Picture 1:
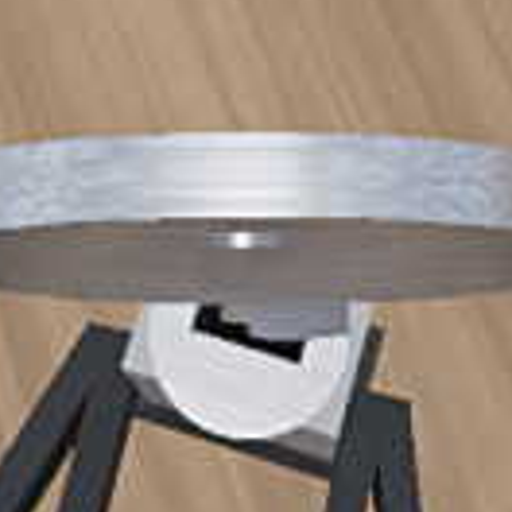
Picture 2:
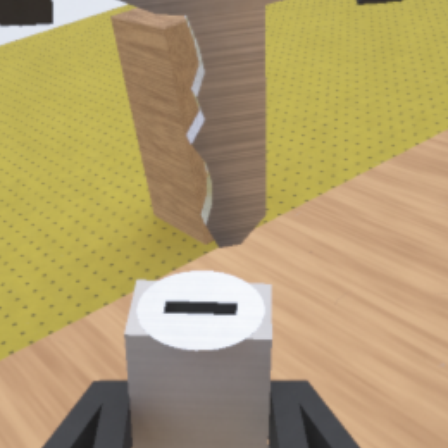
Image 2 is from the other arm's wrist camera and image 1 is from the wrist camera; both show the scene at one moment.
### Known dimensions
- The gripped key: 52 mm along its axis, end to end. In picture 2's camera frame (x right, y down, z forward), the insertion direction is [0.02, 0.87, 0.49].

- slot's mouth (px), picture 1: [249, 331]
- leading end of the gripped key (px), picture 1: [290, 323]
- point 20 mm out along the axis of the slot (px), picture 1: [240, 288]
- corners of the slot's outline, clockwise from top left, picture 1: [199, 297], [309, 332], [300, 365], [189, 330]
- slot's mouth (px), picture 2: [200, 308]
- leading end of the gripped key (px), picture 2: [227, 241]
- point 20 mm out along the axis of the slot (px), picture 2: [197, 138]
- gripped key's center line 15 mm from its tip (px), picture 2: [223, 106]
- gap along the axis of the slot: 8.4 mm
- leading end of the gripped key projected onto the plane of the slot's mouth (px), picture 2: [227, 307]
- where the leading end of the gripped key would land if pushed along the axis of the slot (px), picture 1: [290, 338]
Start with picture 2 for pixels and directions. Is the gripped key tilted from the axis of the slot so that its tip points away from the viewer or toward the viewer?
away
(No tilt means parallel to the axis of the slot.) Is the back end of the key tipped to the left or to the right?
left
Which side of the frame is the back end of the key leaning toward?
Left
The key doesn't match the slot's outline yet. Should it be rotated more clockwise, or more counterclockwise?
It should be rotated more clockwise.
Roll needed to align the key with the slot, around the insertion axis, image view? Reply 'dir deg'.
cw 17
